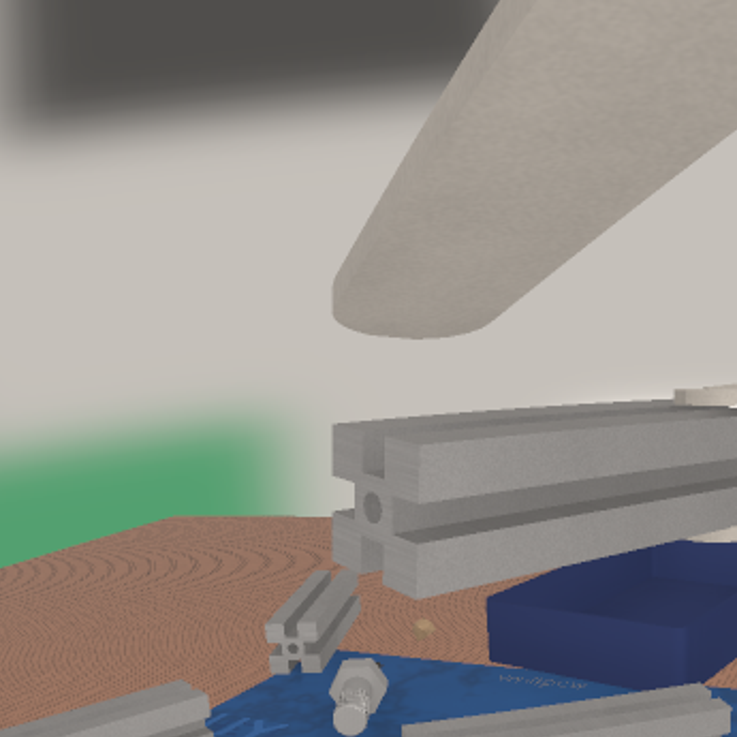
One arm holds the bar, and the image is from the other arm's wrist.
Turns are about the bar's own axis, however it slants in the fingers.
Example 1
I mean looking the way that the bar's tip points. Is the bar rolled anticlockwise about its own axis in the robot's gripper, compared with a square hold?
yes

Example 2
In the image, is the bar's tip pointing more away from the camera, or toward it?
toward

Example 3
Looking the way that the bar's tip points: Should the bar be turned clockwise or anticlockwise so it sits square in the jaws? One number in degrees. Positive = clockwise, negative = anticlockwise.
7
